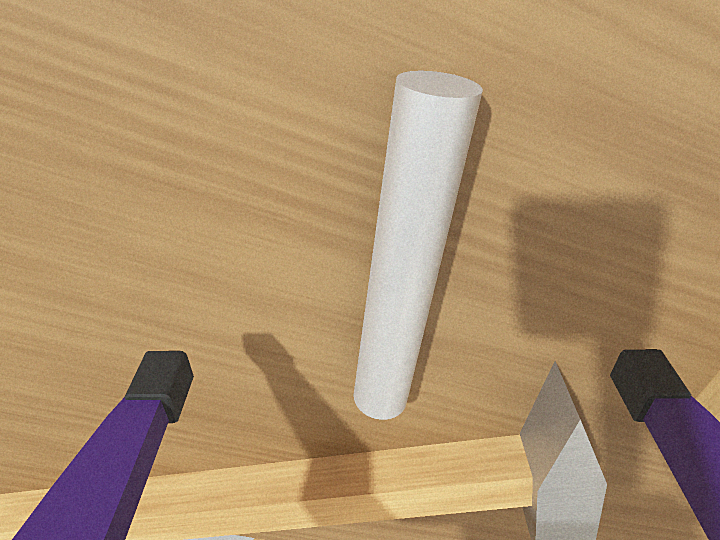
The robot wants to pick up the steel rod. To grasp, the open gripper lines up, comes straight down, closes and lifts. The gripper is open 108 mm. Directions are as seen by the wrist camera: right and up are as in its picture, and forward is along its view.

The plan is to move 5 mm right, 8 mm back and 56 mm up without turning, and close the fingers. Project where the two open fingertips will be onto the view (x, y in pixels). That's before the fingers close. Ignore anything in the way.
[199, 137] and [650, 135]

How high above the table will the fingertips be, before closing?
5 mm

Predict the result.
It's held firmly, and lifts cleanly.

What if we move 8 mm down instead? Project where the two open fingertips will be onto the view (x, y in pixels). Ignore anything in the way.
[190, 394] and [614, 393]

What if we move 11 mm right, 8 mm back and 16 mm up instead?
[224, 304] and [676, 303]
